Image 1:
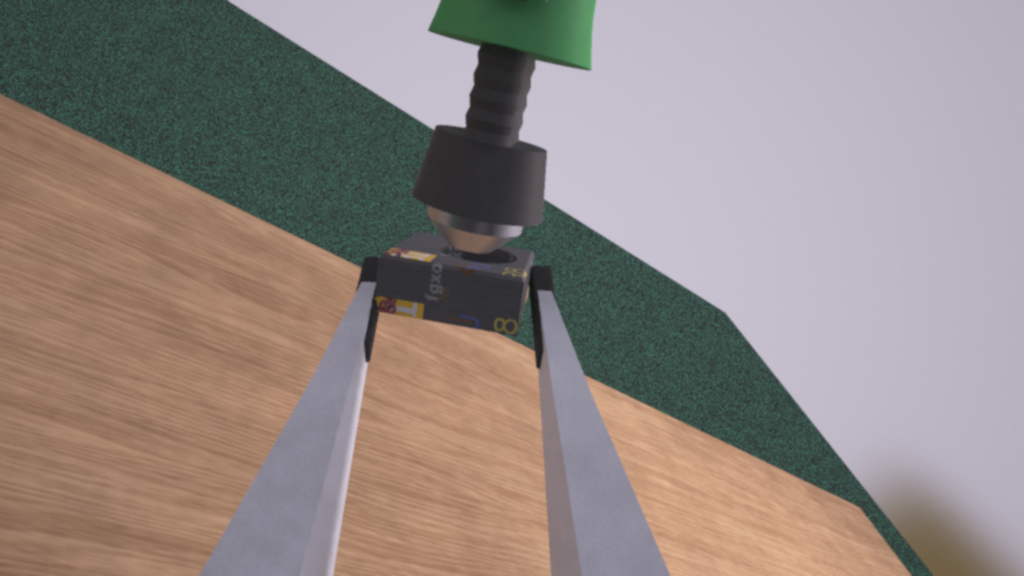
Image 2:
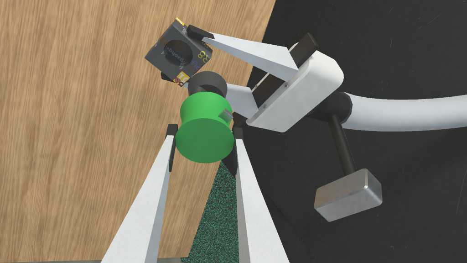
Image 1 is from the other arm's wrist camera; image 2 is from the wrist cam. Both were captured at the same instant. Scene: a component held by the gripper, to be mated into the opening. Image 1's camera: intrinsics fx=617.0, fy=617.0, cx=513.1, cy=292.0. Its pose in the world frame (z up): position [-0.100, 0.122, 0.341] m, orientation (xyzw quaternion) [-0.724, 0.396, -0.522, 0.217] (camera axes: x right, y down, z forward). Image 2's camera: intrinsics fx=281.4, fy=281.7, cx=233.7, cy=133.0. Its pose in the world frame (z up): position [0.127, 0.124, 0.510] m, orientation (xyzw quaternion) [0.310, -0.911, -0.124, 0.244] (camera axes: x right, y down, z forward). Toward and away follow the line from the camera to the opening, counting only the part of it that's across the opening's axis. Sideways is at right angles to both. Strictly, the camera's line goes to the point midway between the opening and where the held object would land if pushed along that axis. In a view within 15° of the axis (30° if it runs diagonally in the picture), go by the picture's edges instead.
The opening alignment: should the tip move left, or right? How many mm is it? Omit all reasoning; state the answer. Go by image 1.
Right, 2.5 mm
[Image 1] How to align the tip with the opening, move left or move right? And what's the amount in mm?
Right, 2.5 mm
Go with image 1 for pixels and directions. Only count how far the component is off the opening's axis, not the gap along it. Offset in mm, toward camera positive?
31.5 mm
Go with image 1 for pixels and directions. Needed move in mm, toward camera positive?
-31.5 mm
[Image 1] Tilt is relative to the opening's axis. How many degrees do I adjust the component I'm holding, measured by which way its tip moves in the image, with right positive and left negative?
4°
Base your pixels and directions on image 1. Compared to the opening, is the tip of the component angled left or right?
Left.
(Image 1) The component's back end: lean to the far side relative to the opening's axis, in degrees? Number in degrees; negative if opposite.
-3
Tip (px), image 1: (469, 245)
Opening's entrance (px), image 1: (478, 253)
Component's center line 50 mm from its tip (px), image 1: (515, 27)
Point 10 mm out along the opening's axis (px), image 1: (482, 219)
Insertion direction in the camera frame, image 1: [-0.15, 0.95, 0.27]
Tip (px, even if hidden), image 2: (208, 83)
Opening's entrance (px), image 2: (178, 53)
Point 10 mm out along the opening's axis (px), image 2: (175, 59)
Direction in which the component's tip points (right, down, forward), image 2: [-0.05, -0.63, 0.78]
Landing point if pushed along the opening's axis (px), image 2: (209, 77)
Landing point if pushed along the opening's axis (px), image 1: (465, 279)
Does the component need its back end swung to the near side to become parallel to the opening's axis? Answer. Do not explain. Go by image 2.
No
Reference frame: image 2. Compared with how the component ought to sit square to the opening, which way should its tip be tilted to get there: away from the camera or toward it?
Toward it
